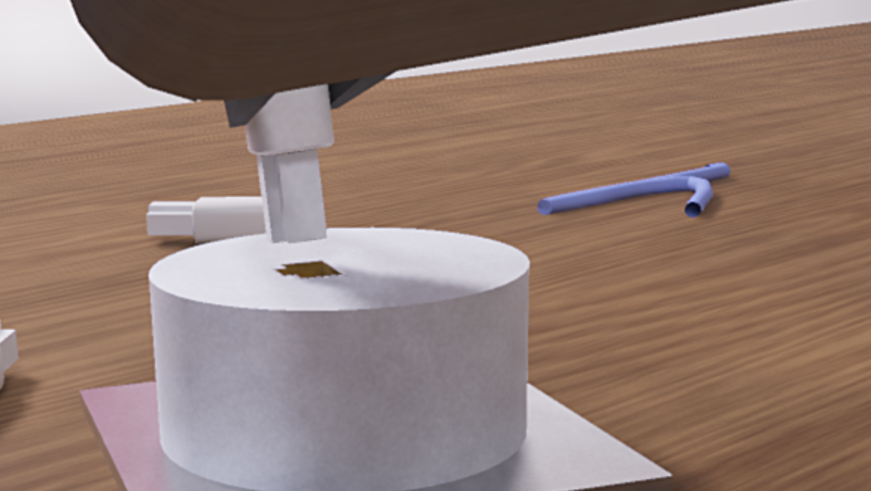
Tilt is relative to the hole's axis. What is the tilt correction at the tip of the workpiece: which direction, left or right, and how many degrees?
Left, 5°
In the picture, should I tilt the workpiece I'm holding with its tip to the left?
Yes
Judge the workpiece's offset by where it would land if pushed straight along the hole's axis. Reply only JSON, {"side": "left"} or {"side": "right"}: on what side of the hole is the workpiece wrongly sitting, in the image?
{"side": "left"}
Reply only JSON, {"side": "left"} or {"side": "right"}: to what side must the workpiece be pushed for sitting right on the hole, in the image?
{"side": "right"}
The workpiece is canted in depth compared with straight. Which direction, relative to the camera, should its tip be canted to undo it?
Away from the camera
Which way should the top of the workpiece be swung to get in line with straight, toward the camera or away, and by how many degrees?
Toward the camera, 4°
